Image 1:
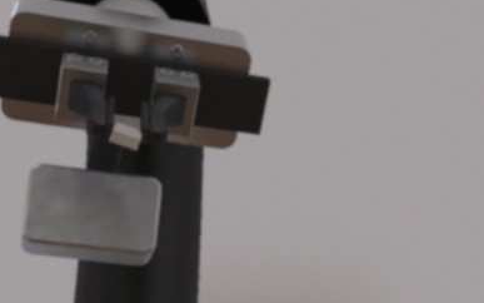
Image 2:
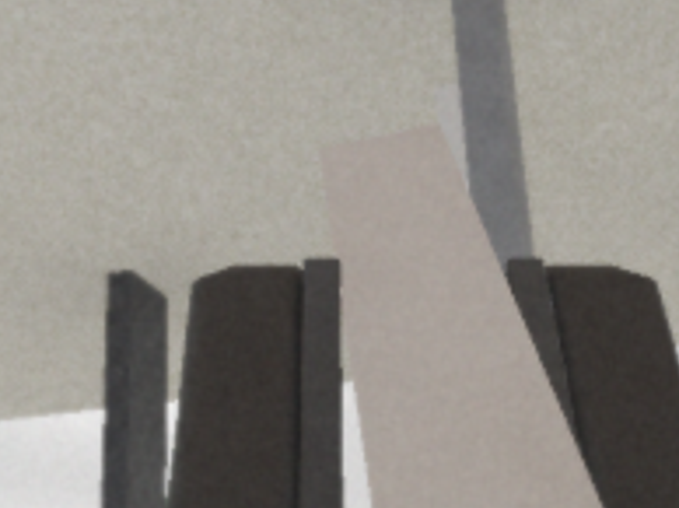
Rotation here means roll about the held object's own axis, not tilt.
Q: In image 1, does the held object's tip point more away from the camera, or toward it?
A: toward
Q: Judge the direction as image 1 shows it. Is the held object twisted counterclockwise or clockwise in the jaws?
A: clockwise
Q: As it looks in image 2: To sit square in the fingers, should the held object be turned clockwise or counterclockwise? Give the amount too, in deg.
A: clockwise, 11°
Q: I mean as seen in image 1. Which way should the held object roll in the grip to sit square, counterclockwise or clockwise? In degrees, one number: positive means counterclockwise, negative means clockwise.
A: 11
